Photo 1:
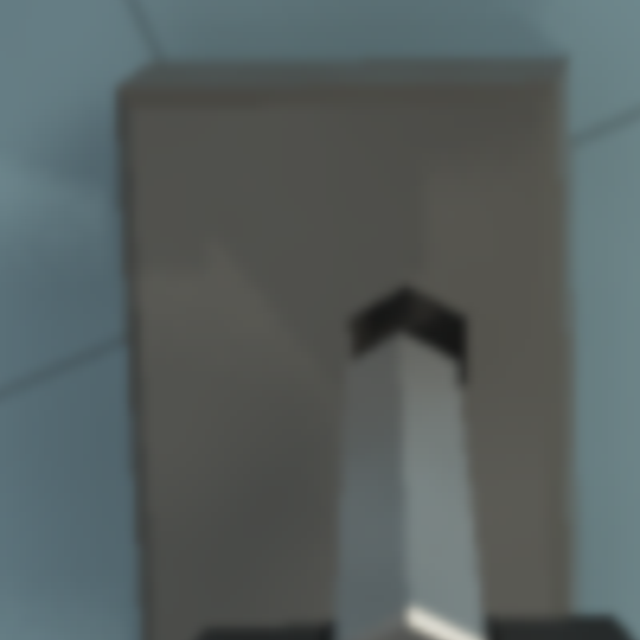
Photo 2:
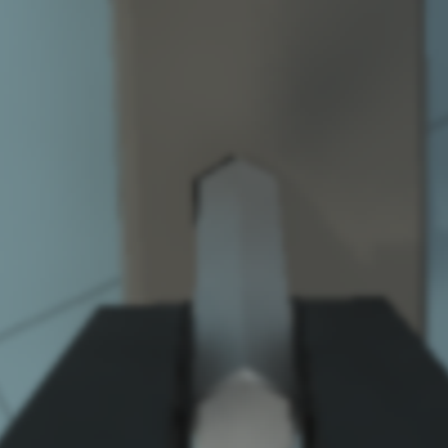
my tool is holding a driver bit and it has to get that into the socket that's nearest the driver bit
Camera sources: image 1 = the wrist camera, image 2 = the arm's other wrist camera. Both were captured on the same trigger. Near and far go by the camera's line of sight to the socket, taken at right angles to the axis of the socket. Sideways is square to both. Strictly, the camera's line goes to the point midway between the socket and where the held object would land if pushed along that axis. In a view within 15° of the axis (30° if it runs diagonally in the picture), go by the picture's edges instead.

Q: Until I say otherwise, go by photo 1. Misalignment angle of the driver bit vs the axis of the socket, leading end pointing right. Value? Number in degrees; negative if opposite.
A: -6
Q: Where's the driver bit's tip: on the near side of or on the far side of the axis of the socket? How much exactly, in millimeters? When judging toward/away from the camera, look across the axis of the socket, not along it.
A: far side, 1 mm
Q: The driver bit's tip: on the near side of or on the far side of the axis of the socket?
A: far side
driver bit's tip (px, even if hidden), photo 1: (401,392)
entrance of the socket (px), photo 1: (408,349)
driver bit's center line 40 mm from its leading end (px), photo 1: (408,583)
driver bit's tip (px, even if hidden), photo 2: (238,198)
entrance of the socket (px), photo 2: (232,200)
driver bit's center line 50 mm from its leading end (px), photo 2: (244,391)
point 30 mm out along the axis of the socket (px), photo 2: (277,300)
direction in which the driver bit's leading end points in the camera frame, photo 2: [0.04, -0.14, 0.99]
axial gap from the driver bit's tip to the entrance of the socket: 5 mm
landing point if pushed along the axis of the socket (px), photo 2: (231,184)
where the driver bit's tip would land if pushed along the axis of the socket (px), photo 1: (410,373)
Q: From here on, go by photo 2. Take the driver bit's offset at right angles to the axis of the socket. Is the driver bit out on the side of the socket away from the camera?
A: No
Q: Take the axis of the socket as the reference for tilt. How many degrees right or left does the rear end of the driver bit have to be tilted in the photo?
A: 6° right.
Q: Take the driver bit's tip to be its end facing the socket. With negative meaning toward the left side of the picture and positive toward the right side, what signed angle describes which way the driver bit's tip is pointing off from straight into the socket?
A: +6°
